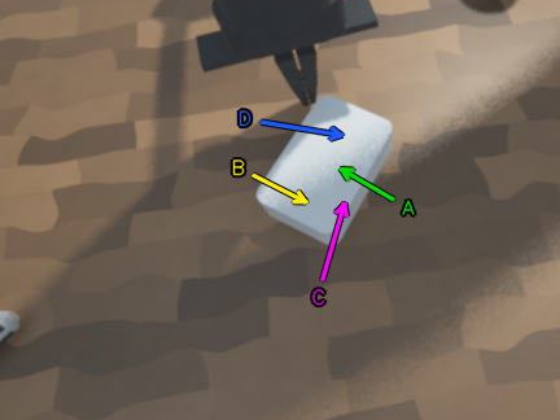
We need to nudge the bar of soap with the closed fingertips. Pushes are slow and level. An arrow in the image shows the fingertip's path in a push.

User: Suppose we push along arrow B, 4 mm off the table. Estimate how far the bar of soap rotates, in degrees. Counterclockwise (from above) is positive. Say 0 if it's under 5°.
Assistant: 31
